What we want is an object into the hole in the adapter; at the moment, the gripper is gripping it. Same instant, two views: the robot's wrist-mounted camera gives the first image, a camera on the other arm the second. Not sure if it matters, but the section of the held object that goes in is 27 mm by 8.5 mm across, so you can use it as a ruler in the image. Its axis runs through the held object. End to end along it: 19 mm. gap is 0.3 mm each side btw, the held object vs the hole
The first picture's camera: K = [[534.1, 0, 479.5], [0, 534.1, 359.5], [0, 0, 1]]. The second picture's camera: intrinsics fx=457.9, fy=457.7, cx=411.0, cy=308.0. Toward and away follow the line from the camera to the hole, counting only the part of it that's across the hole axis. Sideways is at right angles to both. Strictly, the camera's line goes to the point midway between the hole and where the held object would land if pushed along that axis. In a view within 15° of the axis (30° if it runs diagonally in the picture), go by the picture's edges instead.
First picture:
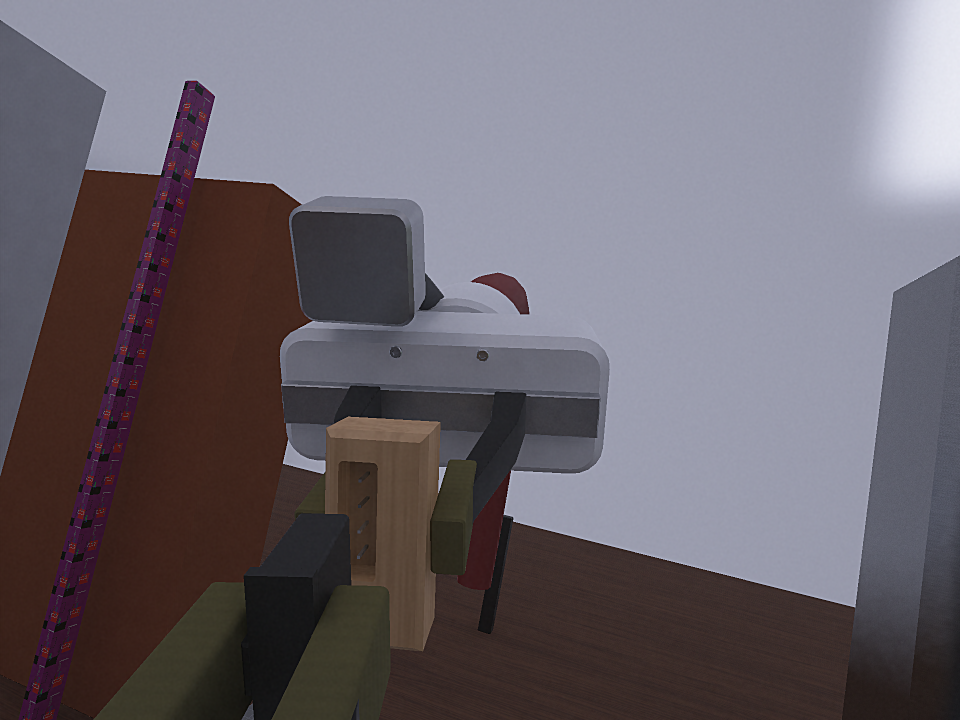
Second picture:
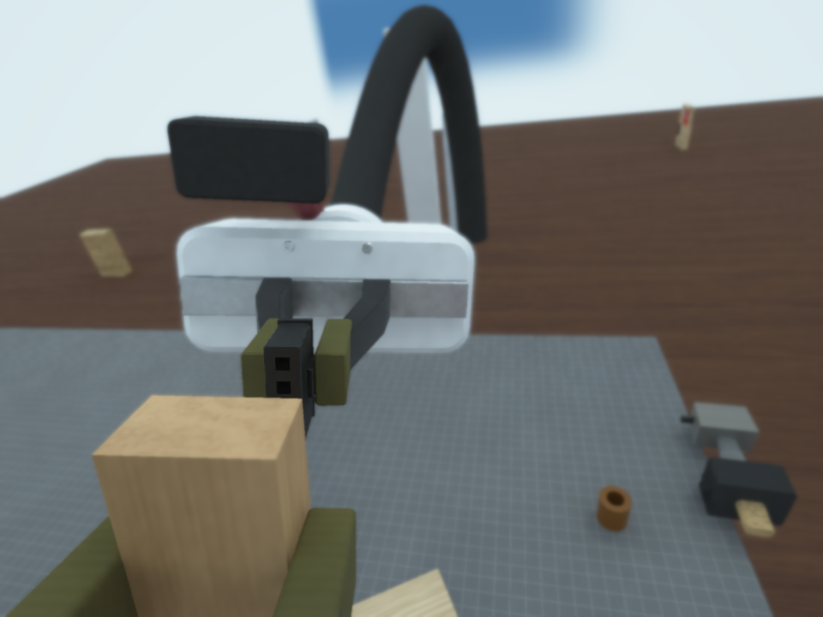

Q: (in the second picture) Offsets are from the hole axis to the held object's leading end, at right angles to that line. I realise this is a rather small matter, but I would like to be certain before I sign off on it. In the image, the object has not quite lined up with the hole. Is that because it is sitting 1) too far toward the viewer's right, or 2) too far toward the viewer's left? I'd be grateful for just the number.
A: 2

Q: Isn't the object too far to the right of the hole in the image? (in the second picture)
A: No

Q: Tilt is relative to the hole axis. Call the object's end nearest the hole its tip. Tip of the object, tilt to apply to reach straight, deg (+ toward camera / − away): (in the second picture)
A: -7°

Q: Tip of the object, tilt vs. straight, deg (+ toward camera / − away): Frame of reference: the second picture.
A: 7°

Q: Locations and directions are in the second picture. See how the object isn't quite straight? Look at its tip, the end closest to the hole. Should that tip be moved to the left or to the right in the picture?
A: Left

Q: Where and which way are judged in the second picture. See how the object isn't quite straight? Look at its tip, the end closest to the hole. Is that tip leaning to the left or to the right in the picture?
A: Right
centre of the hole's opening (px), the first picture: [356, 521]
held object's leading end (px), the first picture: [327, 586]
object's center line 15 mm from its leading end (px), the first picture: [295, 649]
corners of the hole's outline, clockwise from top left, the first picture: [338, 460], [377, 463], [375, 582], [336, 579]
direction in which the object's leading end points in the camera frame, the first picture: [0.02, -0.18, 0.98]
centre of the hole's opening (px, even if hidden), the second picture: [266, 492]
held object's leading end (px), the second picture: [284, 399]
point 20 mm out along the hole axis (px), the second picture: [294, 424]
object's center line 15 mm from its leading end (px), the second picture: [294, 373]
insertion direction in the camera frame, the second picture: [-0.01, 0.36, -0.93]
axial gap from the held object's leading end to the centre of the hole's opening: 29.4 mm
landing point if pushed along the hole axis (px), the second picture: [239, 489]
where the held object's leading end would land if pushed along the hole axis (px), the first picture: [377, 521]
